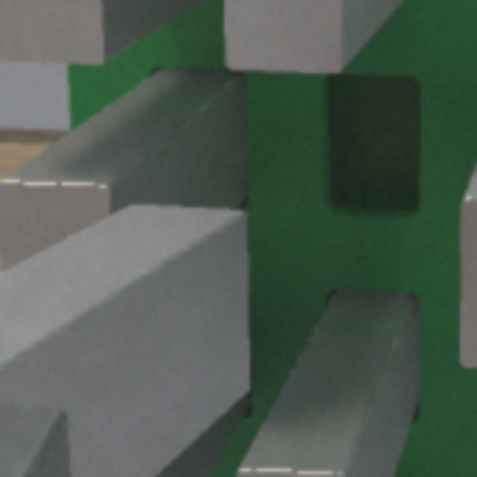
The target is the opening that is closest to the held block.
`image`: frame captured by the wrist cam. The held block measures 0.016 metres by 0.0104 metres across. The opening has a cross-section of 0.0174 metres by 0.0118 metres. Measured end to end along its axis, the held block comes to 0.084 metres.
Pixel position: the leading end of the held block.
(189, 299)
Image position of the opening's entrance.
(372, 146)
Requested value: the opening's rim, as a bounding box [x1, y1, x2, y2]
[323, 72, 420, 217]
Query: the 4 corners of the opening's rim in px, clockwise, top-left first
(323, 72), (420, 76), (419, 217), (324, 214)
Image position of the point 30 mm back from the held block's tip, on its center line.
(68, 384)
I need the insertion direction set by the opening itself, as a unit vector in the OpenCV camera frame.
[-0.01, -0.34, 0.94]
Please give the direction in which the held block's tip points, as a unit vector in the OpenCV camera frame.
[0.10, -0.30, 0.95]
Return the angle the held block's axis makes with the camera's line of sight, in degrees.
21°
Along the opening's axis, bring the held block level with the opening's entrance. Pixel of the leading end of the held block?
(320, 135)
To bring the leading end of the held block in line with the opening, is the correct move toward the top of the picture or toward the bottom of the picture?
down
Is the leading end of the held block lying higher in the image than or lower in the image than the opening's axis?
higher
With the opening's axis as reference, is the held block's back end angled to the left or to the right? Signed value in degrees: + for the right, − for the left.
-6
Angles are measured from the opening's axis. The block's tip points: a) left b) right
b
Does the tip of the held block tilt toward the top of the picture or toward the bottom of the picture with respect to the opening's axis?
down
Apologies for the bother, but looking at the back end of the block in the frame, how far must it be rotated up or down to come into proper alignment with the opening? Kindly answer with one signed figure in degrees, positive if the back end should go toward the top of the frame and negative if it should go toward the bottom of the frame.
-2°
